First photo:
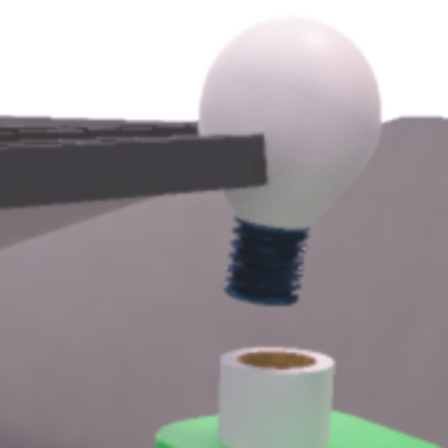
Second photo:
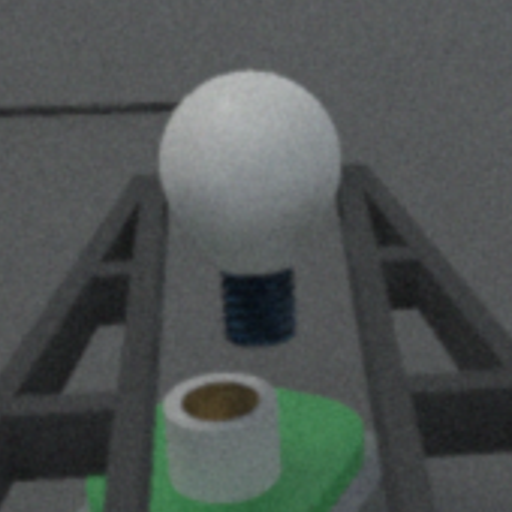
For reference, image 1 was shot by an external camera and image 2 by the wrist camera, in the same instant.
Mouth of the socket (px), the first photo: [277, 360]
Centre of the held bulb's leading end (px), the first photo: [260, 296]
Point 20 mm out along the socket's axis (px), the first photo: [282, 233]
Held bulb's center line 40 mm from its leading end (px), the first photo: [303, 26]
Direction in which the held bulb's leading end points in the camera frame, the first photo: [-0.14, 0.91, 0.40]
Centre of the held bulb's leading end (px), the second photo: [260, 335]
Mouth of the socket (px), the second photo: [220, 401]
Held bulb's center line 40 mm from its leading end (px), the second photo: [245, 82]
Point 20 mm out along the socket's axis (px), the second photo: [212, 287]
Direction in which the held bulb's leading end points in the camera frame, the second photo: [0.05, 0.97, 0.25]
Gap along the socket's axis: 11 mm
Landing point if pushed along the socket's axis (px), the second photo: [264, 398]
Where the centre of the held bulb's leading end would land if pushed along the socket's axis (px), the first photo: [257, 368]

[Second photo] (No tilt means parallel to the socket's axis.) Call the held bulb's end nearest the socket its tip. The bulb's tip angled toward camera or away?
toward

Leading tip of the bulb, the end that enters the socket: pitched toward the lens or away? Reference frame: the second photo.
Toward the lens

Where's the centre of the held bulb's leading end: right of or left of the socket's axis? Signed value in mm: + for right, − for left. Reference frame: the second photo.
7

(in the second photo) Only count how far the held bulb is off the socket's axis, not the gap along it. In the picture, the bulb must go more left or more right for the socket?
More left

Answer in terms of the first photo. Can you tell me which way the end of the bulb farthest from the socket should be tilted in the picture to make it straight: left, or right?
Left

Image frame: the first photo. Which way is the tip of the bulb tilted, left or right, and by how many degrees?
Left, 6.6 degrees

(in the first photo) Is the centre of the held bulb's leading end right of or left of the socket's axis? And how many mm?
Left, 3 mm

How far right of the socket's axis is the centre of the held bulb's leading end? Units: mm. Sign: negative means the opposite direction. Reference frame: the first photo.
-3

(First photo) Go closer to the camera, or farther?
Farther.

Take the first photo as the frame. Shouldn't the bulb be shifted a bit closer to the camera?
No
